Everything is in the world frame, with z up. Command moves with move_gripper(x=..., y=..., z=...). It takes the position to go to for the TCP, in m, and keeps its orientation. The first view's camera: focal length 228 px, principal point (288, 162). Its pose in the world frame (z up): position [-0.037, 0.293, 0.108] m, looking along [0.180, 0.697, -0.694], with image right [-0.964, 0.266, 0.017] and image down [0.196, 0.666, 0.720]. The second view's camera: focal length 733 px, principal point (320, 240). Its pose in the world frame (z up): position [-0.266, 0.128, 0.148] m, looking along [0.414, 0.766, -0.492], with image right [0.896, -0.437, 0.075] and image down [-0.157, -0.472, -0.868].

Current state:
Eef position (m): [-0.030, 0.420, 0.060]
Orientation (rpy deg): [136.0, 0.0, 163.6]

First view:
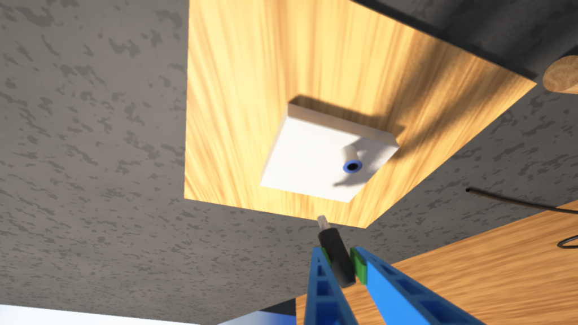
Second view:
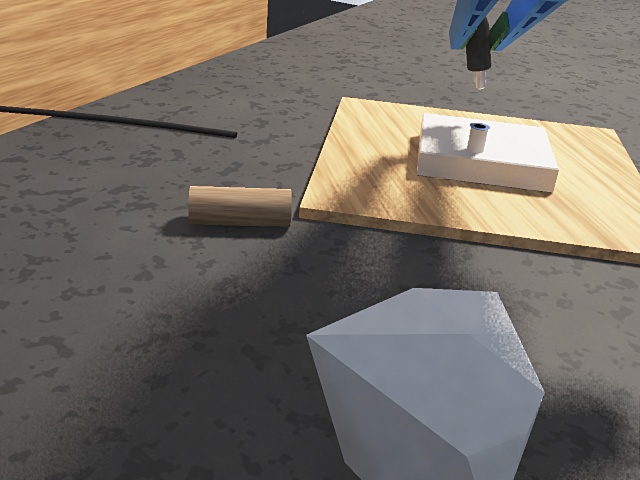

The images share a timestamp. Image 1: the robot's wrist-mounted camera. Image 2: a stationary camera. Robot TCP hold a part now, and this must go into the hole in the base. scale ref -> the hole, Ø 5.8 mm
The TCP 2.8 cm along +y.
move_gripper(x=-0.030, y=0.448, z=0.060)
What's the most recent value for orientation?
[136.0, 0.0, 163.6]
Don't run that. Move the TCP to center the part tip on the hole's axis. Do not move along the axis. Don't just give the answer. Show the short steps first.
Now at [-0.030, 0.420, 0.060]
Move by [-0.023, -0.031, 0.000]
x: -0.030 - 0.023 = -0.053
y: 0.420 - 0.031 = 0.389
z: 0.060 + 0.000 = 0.060
So: move_gripper(x=-0.053, y=0.389, z=0.060)
